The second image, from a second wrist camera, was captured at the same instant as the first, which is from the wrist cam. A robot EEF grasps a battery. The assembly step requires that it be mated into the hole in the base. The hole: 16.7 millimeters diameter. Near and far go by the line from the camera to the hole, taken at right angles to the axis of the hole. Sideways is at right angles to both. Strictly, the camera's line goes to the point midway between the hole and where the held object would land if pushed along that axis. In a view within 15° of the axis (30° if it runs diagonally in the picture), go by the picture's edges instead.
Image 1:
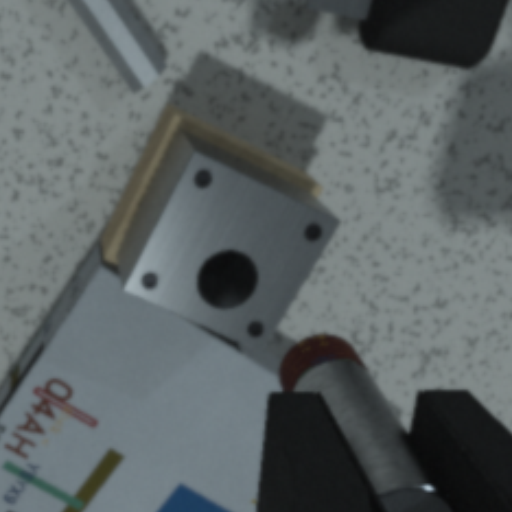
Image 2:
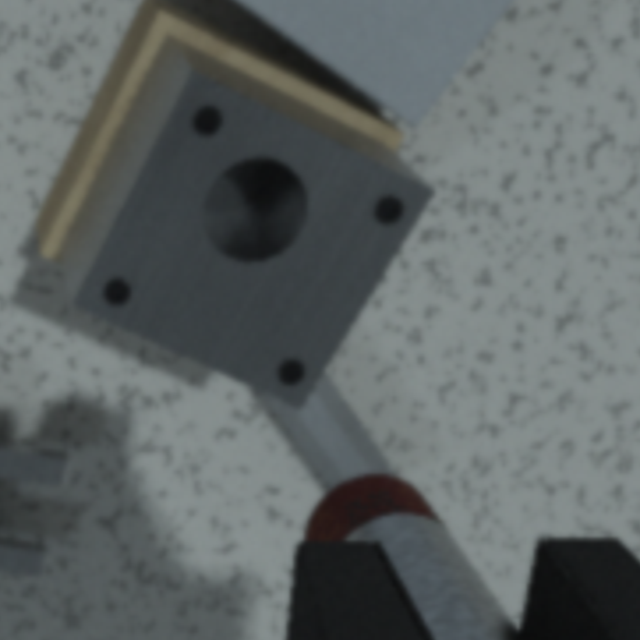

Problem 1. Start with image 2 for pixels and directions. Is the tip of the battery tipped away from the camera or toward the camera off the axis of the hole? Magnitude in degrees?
Can't tell exactly from this view: probably between 17° toward and 11° away. I'd look again from closer, or from another side.
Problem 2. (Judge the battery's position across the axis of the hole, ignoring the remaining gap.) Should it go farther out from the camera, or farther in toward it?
Farther in toward the camera, 9.2 mm.
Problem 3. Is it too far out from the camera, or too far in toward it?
Too far out from the camera, 9.2 mm.
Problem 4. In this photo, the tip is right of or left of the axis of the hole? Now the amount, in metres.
Left, 0.0076 m
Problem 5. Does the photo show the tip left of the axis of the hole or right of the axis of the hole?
Left
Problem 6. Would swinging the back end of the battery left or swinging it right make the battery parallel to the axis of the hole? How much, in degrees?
Unclear from this view: probably between 17° left and 12° right. A closer look or another angle would help.
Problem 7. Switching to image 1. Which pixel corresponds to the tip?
(318, 369)
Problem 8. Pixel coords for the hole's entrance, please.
(227, 280)
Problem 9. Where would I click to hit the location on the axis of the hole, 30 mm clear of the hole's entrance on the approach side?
(246, 318)
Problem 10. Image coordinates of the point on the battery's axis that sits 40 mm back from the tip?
(382, 491)
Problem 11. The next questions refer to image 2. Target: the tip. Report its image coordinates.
(367, 531)
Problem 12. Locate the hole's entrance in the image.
(255, 210)
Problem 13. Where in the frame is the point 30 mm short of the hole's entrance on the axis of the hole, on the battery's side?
(290, 267)
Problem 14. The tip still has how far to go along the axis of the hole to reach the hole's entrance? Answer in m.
0.0897 m
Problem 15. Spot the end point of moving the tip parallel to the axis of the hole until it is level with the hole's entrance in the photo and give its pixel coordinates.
(239, 284)
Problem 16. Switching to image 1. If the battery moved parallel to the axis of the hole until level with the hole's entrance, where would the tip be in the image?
(236, 236)
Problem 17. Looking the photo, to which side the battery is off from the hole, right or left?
Right
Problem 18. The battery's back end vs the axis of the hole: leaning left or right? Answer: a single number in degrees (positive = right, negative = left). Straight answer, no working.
-2
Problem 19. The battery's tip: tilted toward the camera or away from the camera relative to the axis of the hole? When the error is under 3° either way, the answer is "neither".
neither
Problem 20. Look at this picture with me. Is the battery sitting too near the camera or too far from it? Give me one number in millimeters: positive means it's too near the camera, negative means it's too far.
+9.3 mm
